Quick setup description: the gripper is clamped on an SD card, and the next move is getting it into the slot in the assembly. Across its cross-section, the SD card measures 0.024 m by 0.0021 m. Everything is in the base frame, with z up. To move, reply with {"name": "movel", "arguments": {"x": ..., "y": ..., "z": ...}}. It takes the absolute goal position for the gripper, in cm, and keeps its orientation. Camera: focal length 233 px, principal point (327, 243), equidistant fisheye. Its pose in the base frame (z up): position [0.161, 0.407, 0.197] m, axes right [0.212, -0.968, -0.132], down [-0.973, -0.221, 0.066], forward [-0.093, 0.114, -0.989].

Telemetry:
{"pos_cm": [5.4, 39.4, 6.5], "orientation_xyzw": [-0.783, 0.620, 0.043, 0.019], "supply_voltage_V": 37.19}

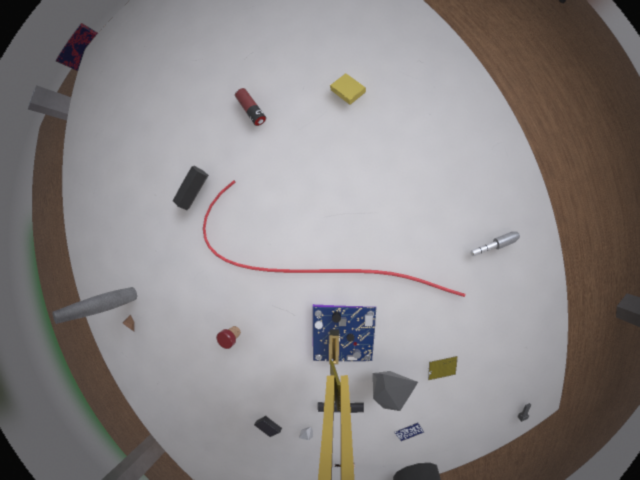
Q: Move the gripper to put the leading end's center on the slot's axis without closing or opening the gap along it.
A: {"name": "movel", "arguments": {"x": 5.3, "y": 39.2, "z": 6.5}}

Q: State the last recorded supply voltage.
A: 37.19 V

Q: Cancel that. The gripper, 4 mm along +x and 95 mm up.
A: {"name": "movel", "arguments": {"x": 5.8, "y": 39.4, "z": 16.0}}
